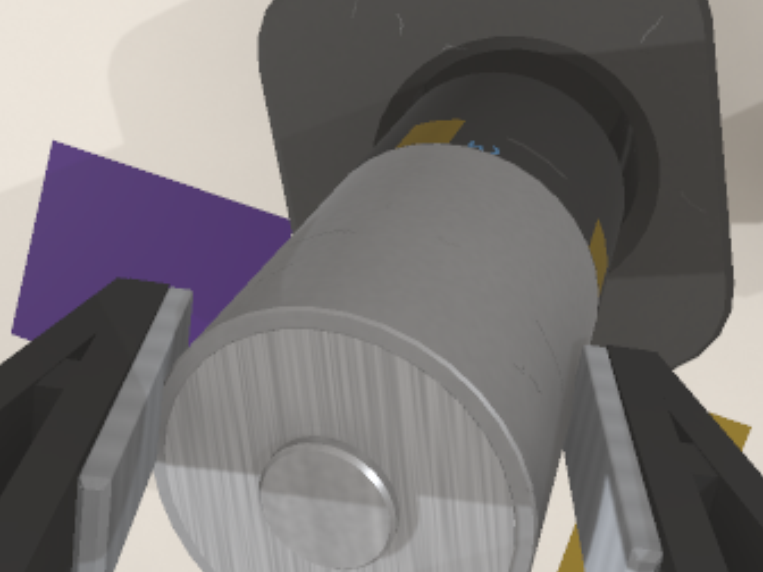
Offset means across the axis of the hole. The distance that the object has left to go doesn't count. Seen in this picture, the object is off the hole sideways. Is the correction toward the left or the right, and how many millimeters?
Toward the right, 1.0 mm

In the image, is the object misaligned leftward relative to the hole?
Yes

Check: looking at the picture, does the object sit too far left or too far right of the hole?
Too far left

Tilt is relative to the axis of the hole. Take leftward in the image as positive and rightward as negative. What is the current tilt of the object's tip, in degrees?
-9°

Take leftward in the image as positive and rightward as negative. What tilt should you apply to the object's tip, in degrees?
9°
